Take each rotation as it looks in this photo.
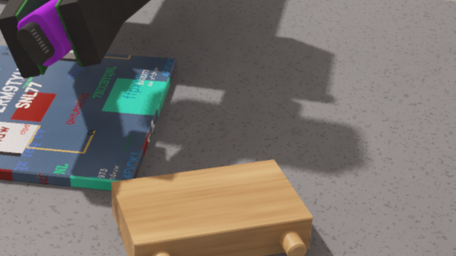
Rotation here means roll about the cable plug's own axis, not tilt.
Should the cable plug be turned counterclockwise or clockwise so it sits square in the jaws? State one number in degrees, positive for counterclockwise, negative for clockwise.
-19
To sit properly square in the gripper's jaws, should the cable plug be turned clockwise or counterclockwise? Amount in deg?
Clockwise, 19°
